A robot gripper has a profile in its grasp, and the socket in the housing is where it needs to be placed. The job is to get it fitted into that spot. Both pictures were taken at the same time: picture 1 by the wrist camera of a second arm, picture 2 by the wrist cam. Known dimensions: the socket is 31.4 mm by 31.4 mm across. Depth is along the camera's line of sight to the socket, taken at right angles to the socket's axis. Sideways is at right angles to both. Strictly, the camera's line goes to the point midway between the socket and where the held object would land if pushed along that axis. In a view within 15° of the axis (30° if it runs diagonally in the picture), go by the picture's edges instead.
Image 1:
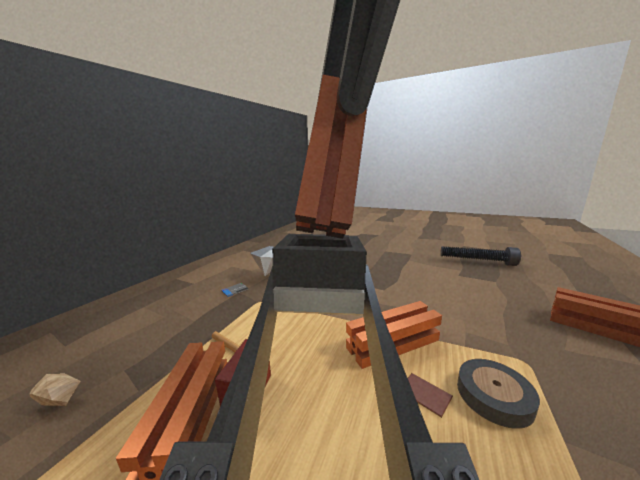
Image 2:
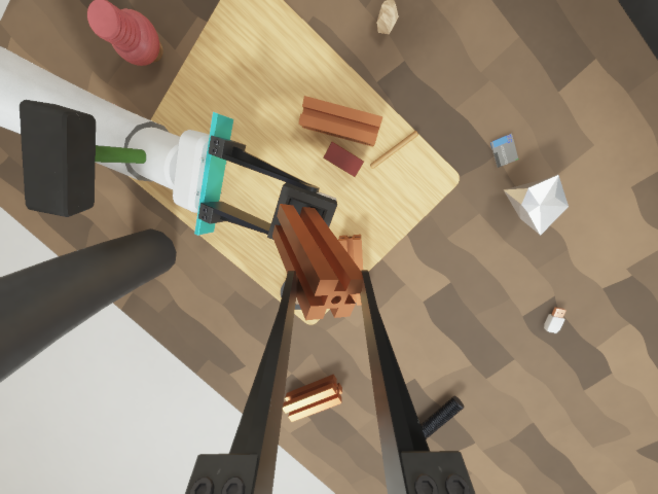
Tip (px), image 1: [321, 227]
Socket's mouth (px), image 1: [321, 240]
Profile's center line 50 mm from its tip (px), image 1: [333, 152]
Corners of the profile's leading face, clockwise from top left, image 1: [295, 214], [351, 224], [342, 238], [296, 230]
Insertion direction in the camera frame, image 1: [-0.02, 0.98, 0.18]
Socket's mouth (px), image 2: [301, 221]
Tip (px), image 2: [293, 222]
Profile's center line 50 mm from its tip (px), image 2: [312, 257]
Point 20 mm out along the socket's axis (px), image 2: [299, 228]
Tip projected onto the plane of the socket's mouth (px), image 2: [294, 219]
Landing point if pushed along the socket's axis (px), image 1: [321, 242]

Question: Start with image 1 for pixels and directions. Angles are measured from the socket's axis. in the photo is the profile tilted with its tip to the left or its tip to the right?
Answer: left

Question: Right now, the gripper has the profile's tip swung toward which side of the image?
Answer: Left

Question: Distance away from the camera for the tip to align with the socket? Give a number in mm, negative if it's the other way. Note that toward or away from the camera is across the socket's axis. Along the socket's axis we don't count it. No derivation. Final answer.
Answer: 6.1

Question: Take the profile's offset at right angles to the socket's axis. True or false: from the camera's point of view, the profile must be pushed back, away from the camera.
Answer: True

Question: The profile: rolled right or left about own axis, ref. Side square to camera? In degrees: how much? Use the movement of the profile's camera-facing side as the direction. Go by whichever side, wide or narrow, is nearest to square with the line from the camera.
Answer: Right, 2°

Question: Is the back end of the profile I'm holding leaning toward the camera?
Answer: No.

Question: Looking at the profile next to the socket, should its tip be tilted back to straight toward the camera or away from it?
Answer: Its tip should be tilted back away from the camera.

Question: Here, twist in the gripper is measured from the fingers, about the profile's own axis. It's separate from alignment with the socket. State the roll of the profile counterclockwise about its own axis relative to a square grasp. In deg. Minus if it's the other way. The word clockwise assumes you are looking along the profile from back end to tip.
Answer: -19

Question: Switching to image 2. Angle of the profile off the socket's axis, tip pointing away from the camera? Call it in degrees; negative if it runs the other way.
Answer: -6

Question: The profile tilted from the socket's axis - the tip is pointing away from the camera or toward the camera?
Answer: Toward
